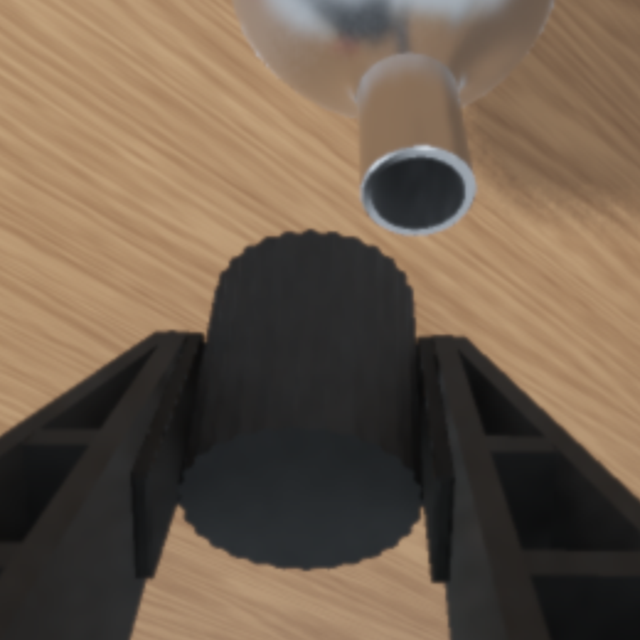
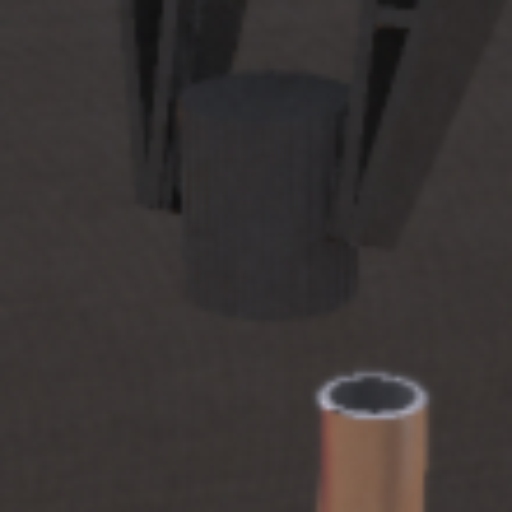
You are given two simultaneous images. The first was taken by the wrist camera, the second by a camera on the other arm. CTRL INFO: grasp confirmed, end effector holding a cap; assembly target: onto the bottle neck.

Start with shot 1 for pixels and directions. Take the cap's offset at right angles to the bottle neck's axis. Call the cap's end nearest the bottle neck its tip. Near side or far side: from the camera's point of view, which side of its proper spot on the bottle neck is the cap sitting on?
Far side

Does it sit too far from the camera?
Yes.
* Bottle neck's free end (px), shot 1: (418, 194)
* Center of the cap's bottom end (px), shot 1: (314, 304)
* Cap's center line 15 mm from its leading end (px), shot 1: (304, 452)
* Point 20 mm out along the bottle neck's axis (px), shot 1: (436, 362)
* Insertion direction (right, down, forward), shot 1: [-0.03, -0.61, 0.79]
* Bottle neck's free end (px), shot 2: (372, 395)
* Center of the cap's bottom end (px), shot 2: (271, 290)
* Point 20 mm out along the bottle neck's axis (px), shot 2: (376, 202)
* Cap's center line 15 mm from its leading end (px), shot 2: (268, 141)
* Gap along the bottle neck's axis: 10.4 mm
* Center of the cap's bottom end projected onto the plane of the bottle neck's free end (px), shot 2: (271, 388)
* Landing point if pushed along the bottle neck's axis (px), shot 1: (316, 224)

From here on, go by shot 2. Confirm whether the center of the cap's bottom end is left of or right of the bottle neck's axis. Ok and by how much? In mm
Left, 10.1 mm

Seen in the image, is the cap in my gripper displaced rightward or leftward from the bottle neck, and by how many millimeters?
Leftward, 10.1 mm
